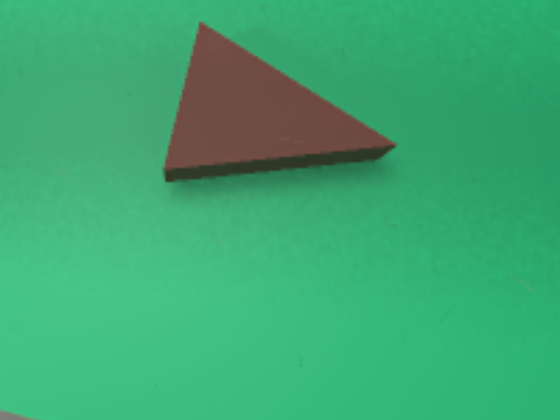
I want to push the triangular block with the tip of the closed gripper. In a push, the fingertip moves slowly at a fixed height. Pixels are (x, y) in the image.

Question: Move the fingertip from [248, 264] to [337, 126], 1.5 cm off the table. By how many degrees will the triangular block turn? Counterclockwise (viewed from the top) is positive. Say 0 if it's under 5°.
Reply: 24
